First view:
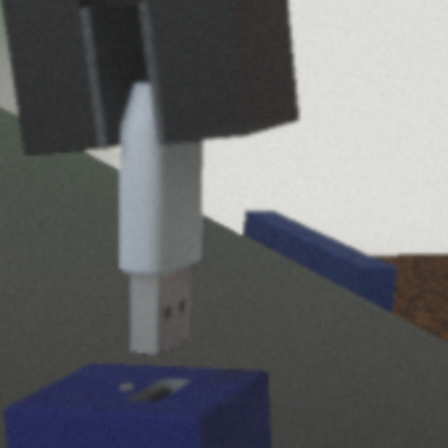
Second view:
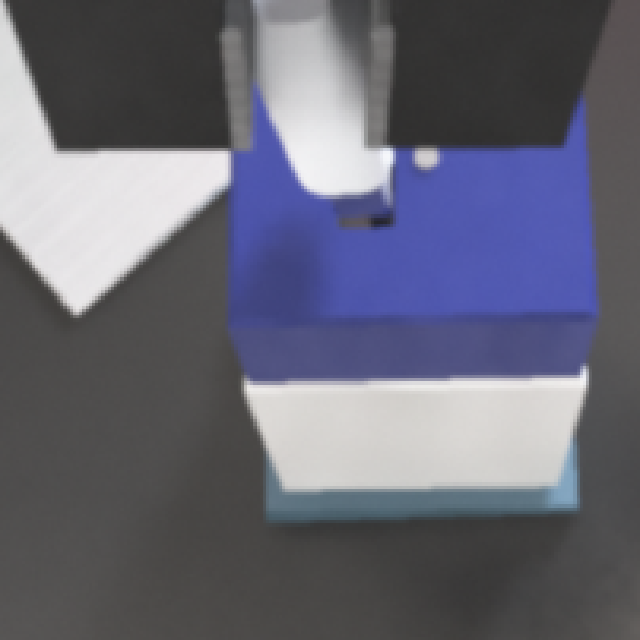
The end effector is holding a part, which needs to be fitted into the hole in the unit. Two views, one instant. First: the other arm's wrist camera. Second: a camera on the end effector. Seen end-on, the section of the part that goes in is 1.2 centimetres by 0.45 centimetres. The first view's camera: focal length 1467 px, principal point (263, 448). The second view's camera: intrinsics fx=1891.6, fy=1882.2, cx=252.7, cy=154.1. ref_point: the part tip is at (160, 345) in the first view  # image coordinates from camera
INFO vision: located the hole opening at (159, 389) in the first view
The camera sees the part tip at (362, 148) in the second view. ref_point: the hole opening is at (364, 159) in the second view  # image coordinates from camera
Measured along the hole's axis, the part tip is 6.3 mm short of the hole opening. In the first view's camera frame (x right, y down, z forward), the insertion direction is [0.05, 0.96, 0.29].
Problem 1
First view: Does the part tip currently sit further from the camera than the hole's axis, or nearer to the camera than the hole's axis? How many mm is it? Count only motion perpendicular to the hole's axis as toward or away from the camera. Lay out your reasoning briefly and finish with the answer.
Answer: The first view: tip at (160, 345), hole at (159, 389)
The second view: tip at (362, 148), hole at (364, 159)
Let g be the gap along the axis, d the offset away from the first view's camera, and s the offset to the right in the first view
s ≈ 0.6 mm
In the first view it looks 6.5 mm out along the axis: 0.97 g + 0.25 d = 6.5
In the second view it looks 0.9 mm out along the axis: 0.36 g - 0.87 d - 0.33 s = 0.9
Solving: g = 6.3 mm, d = 1.4 mm
Final answer: 1.4 mm further
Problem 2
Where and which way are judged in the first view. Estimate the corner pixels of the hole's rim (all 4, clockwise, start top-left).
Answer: (126, 399), (161, 378), (191, 380), (157, 401)
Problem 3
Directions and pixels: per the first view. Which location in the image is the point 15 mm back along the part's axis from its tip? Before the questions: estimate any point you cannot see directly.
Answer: (161, 244)
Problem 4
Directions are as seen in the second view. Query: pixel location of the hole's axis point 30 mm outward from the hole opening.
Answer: (349, 10)
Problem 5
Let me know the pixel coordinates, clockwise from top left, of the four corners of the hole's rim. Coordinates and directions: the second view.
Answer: (335, 94), (392, 92), (395, 227), (337, 228)
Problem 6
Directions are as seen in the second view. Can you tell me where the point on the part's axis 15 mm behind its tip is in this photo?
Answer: (338, 79)
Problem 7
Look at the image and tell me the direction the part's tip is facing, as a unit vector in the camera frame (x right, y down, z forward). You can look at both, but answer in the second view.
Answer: [0.17, 0.35, 0.92]
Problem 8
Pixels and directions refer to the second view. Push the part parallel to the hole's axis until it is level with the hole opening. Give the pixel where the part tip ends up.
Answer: (365, 175)
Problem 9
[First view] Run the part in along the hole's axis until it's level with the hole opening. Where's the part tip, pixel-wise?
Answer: (163, 387)
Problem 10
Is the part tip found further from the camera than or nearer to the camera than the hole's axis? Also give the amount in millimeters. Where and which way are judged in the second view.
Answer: 1.4 mm nearer
